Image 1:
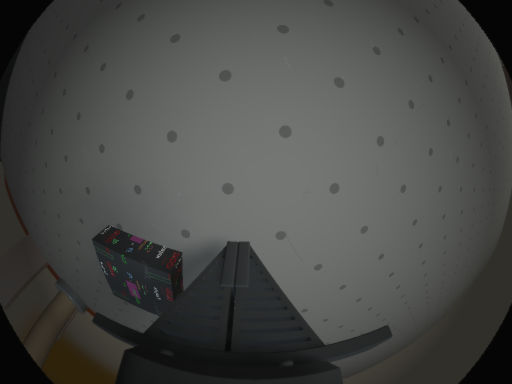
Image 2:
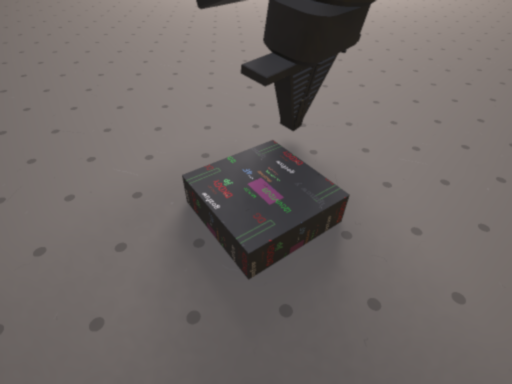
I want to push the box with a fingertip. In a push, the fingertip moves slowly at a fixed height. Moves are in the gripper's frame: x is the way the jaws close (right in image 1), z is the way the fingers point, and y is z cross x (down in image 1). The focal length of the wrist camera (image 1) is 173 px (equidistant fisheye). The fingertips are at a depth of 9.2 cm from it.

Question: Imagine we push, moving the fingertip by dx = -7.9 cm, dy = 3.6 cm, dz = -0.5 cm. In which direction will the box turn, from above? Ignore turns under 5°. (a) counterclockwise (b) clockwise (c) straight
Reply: a
